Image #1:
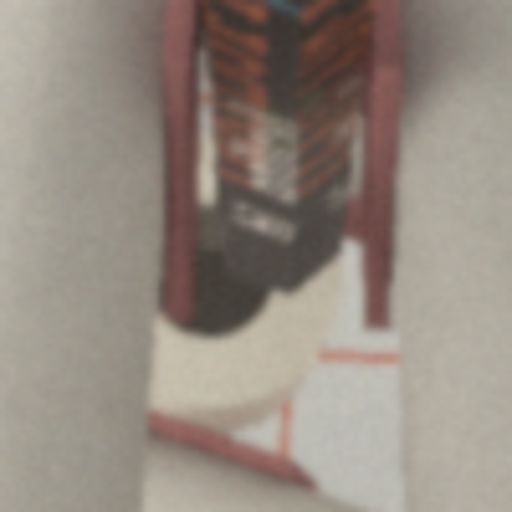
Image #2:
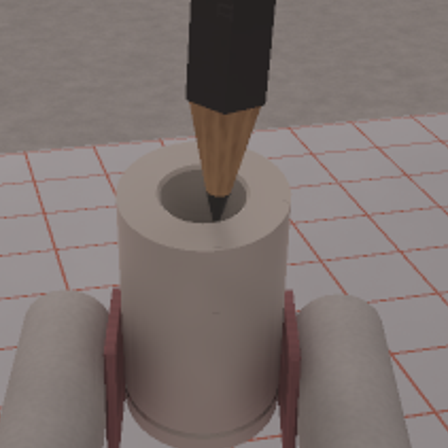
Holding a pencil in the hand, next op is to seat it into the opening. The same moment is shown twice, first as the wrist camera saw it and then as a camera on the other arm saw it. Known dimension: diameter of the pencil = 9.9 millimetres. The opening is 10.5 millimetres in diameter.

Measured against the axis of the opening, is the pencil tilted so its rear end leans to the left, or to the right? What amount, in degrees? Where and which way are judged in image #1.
2° left
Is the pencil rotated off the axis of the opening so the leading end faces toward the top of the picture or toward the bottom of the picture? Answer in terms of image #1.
Down
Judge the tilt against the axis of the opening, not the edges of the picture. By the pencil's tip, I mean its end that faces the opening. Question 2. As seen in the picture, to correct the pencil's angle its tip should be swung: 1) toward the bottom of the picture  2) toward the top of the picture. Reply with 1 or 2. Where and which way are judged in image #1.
2
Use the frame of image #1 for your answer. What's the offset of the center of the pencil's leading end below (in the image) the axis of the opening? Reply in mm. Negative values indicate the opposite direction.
0.3
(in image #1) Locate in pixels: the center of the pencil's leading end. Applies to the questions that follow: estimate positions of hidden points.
[277, 272]
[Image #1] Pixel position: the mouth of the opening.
[210, 269]
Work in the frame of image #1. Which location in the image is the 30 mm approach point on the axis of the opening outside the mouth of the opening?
[214, 218]
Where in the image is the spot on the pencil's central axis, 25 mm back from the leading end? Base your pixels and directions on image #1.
[278, 210]
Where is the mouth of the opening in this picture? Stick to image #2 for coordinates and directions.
[203, 192]
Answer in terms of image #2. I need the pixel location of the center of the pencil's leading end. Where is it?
[216, 219]
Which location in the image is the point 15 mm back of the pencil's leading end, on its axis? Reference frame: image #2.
[224, 111]
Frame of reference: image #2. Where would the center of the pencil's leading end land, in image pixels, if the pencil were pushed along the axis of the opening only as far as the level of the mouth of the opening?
[216, 220]
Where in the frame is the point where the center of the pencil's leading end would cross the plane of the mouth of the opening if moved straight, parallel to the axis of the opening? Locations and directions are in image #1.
[277, 272]
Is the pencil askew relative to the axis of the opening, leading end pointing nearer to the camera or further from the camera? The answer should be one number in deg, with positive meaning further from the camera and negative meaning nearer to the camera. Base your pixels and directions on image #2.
-3
